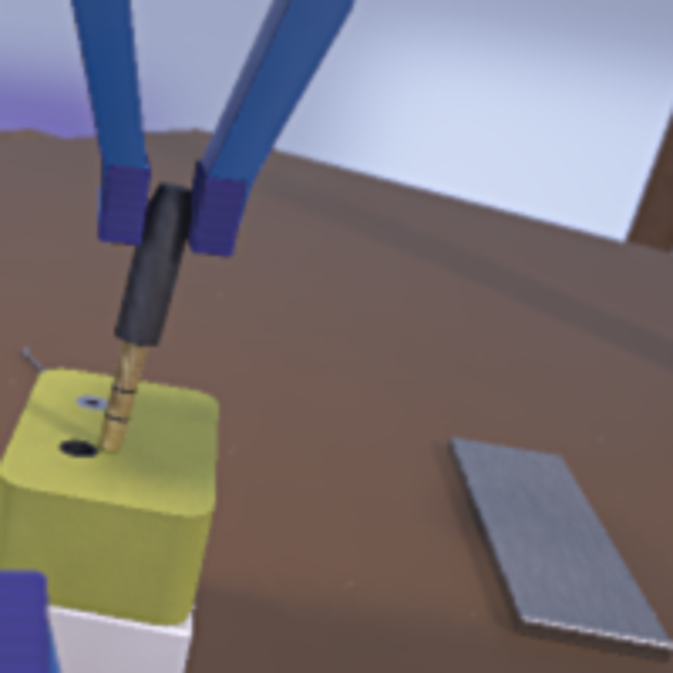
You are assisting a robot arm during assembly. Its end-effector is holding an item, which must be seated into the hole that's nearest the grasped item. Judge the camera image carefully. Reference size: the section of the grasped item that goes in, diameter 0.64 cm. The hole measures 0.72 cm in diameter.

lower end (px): (108, 449)
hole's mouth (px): (78, 448)
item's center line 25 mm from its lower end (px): (132, 357)
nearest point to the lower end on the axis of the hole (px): (78, 447)
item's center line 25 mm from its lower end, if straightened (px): (123, 357)
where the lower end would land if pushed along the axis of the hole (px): (108, 450)

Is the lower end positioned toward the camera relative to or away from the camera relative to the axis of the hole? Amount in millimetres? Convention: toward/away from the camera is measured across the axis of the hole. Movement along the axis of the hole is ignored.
1.8 mm away

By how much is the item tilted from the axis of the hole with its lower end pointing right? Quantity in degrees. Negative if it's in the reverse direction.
-5

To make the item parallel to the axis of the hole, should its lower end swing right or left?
right

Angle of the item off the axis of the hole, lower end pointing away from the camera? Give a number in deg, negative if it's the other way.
-4

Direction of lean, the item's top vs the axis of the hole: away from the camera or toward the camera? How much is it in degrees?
4° away
